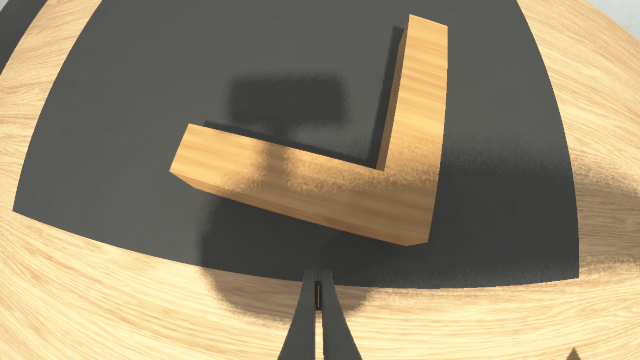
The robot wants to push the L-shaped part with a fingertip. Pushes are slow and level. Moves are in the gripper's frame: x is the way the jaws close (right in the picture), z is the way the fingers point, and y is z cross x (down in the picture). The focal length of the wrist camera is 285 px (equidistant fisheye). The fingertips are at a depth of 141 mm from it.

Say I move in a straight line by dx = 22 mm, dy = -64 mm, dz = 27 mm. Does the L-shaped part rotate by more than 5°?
No.
